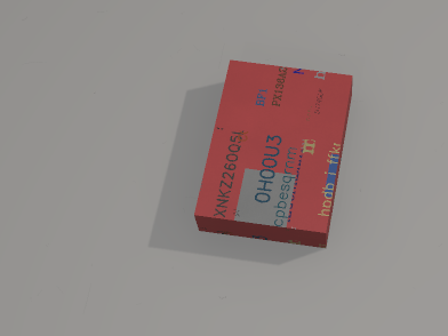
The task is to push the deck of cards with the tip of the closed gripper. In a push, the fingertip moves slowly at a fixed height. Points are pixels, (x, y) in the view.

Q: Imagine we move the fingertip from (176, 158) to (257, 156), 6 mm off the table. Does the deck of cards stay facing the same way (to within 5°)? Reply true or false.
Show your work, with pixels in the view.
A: In the view, it goes mostly right.
The center of mass is at (276, 151). Projected to the push's height, it's at (277, 155).
The push's line passes through the center of mass.
Pushing right, through the center of mass, slides it with almost no turn.
Answer: true
